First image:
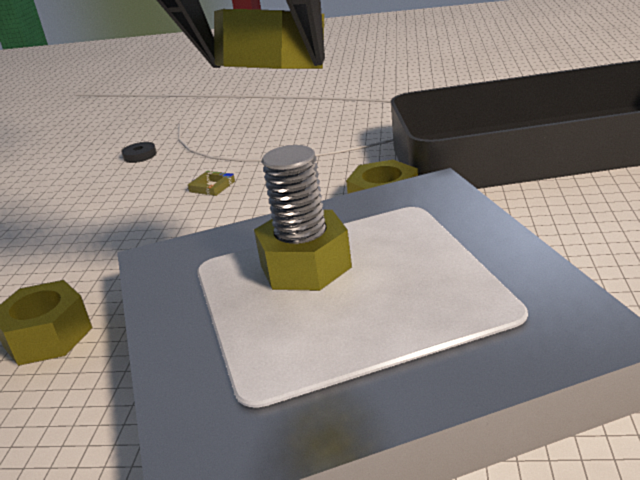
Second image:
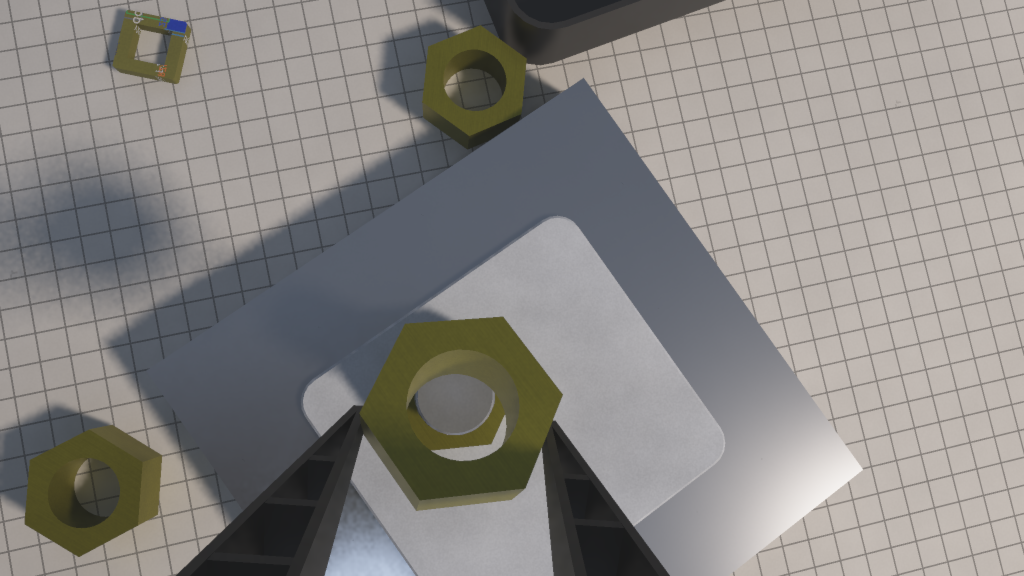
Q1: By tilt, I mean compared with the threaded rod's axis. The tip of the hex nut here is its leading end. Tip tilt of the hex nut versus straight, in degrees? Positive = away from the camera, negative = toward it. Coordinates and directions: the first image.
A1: -14°

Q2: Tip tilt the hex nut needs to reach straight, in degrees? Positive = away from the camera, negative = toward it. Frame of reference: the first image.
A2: +14°

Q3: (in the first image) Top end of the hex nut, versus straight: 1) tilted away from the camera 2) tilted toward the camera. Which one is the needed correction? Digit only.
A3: 2

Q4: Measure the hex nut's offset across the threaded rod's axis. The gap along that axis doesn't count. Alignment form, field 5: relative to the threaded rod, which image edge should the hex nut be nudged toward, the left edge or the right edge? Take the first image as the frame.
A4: Right edge

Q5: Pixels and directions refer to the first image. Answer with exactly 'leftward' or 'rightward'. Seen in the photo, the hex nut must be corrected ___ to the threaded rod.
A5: rightward

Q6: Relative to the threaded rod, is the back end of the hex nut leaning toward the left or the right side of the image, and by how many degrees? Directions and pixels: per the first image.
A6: Toward the right side, 10 degrees

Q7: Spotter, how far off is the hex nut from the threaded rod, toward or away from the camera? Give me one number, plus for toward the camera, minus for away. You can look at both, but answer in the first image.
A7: +4.3 mm

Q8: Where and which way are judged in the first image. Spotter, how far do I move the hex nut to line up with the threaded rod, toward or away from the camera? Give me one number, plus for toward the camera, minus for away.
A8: -4.3 mm

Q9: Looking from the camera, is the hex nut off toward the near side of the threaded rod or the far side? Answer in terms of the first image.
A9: Near side
